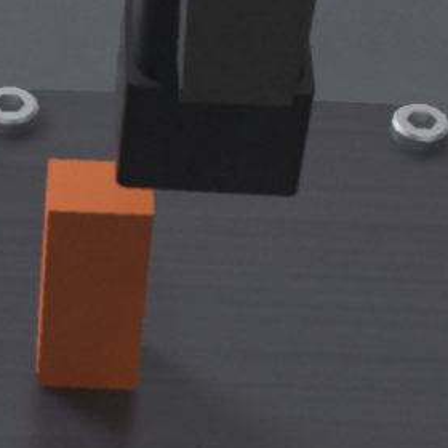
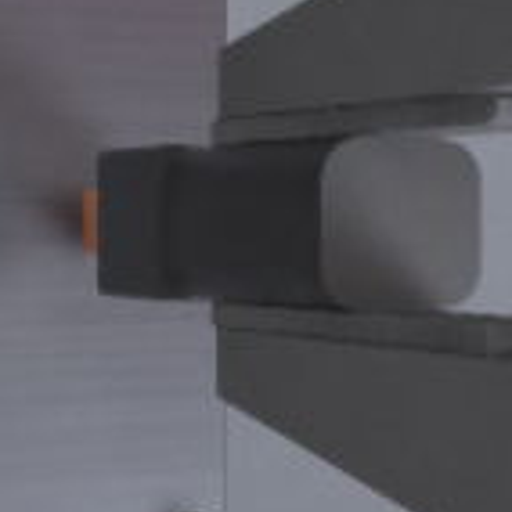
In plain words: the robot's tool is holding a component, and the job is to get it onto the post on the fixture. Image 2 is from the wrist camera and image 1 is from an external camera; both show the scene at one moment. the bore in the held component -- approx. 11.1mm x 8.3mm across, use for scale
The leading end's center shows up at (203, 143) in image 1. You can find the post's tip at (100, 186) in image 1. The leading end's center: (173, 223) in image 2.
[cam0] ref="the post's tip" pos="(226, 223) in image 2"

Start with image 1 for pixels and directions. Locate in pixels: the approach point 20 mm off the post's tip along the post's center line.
(113, 27)
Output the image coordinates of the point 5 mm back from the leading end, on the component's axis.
(209, 104)
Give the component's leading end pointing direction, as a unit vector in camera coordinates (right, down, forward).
[-0.03, 0.77, 0.63]
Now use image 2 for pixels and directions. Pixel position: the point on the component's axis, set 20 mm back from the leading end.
(274, 223)
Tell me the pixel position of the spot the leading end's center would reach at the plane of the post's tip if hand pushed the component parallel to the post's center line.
(146, 223)
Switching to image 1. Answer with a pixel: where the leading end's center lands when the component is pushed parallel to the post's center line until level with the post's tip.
(198, 190)
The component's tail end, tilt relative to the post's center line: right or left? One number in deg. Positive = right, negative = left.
1
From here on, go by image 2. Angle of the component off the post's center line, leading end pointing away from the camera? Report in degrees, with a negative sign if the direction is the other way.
1
